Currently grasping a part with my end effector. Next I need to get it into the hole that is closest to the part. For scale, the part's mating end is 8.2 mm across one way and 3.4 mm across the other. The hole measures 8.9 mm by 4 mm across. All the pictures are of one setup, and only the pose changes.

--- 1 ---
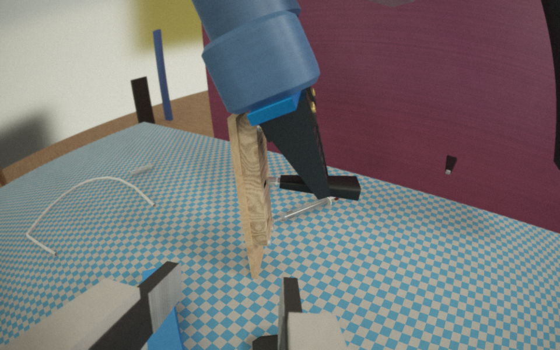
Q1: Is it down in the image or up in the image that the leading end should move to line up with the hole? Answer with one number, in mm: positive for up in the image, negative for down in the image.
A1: -2.7
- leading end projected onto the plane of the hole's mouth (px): (265, 180)
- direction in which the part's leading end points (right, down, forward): [-1.00, -0.09, 0.02]

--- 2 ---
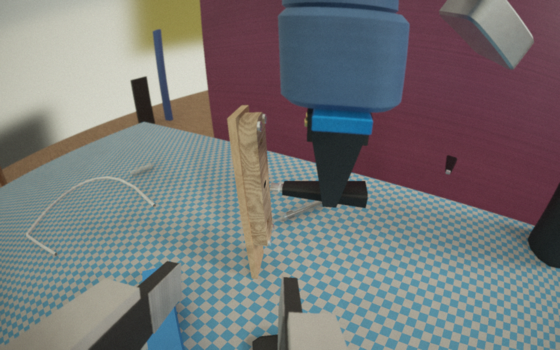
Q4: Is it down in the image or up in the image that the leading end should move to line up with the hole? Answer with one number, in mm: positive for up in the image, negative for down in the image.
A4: 1.9
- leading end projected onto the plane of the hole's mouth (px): (264, 186)
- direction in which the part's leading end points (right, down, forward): [-0.98, -0.07, 0.16]

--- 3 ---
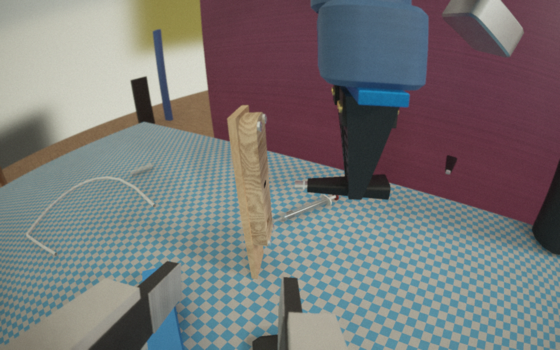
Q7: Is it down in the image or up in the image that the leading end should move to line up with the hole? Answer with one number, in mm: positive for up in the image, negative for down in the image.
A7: 0.0
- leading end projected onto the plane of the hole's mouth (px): (265, 184)
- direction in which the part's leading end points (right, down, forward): [-0.99, -0.02, 0.13]

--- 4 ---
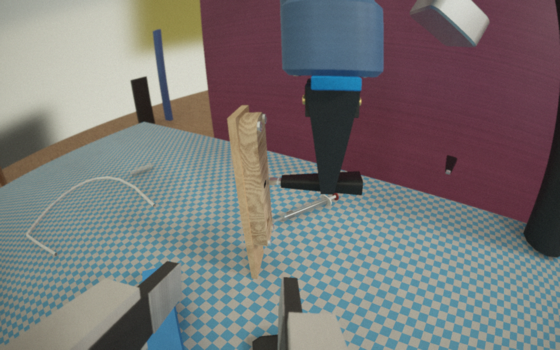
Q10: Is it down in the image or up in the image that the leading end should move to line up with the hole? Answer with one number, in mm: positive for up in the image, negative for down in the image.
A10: -2.4
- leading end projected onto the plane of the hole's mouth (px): (265, 180)
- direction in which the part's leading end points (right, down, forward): [-0.99, -0.02, 0.13]

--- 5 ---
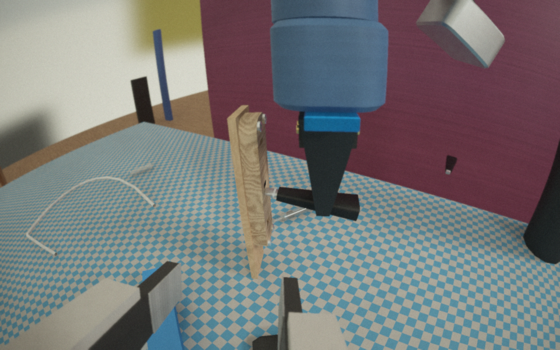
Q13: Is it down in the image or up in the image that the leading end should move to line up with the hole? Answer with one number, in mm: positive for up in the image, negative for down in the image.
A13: 5.1
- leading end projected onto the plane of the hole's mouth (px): (264, 191)
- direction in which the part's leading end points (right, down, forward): [-0.98, -0.17, 0.09]

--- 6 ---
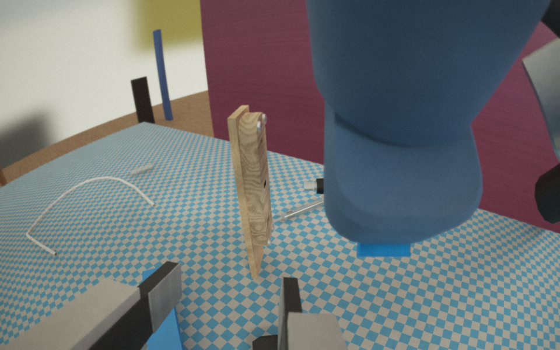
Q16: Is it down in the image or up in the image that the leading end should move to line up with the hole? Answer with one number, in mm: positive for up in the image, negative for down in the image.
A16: 0.6
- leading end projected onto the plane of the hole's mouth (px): (265, 185)
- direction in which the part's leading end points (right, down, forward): [-1.00, -0.01, 0.05]

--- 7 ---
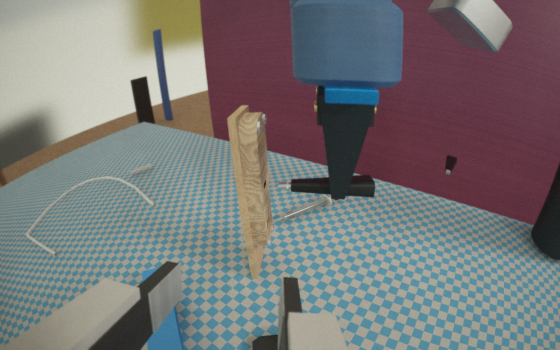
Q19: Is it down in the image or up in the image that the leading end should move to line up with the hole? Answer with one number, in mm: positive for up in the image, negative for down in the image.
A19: 0.5
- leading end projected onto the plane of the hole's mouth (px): (264, 184)
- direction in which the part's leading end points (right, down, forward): [-1.00, -0.01, 0.09]

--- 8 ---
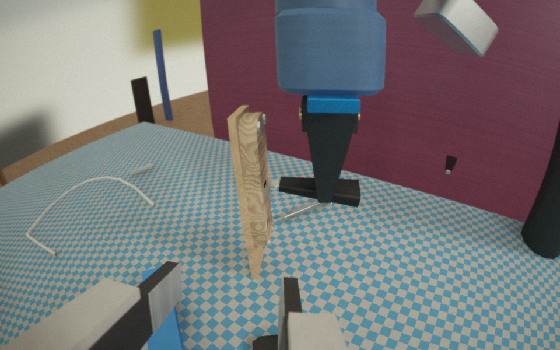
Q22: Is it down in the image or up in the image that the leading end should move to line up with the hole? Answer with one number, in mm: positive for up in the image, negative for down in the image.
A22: -1.2
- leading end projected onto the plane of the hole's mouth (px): (265, 182)
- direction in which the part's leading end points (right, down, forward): [-0.99, -0.12, 0.08]
